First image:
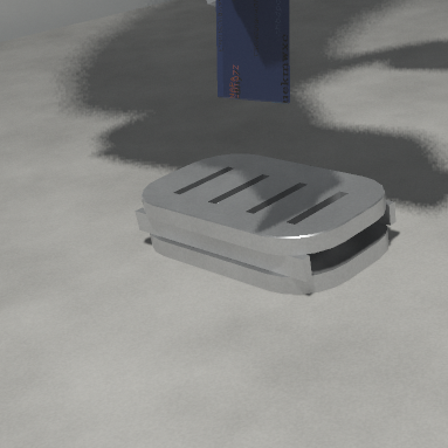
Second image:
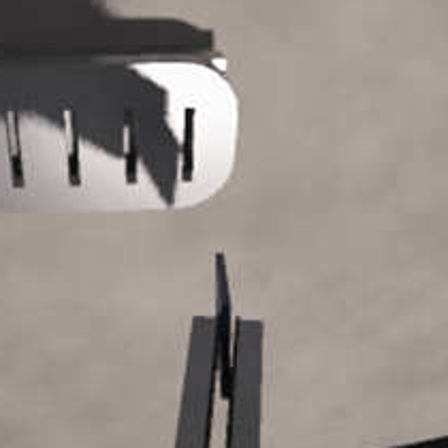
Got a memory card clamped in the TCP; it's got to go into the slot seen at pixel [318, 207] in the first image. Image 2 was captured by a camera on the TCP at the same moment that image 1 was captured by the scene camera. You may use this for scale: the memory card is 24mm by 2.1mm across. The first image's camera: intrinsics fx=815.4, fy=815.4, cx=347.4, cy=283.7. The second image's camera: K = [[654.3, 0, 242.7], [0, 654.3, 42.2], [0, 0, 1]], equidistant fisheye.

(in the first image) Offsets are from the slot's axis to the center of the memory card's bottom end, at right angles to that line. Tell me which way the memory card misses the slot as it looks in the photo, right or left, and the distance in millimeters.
Left, 13 millimeters
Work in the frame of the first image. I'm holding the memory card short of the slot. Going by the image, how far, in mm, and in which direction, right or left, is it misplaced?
13 mm, left
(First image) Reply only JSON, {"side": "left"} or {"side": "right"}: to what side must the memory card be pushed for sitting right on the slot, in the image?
{"side": "right"}
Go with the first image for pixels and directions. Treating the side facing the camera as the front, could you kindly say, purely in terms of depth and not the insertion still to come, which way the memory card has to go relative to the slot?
Toward the back
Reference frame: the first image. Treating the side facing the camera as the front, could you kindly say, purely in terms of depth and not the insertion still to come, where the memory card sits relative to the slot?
In front of it
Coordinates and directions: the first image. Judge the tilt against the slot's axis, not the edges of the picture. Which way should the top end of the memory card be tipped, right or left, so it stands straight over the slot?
It should be tipped left.
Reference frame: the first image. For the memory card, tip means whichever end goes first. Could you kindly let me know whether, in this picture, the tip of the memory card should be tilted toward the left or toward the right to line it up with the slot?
The tip should be tilted toward the right.
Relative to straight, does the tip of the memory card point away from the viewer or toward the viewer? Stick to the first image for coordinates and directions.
toward
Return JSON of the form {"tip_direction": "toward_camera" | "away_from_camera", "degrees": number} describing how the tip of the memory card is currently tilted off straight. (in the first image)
{"tip_direction": "toward_camera", "degrees": 20}
